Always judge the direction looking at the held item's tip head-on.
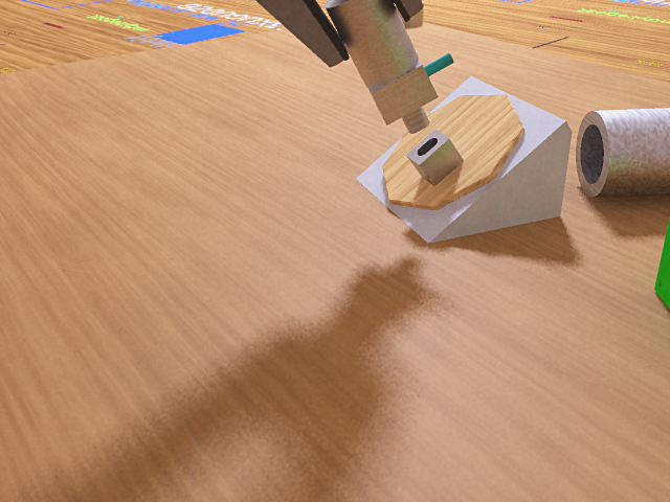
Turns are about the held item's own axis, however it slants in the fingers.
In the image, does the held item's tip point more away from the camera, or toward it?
Away
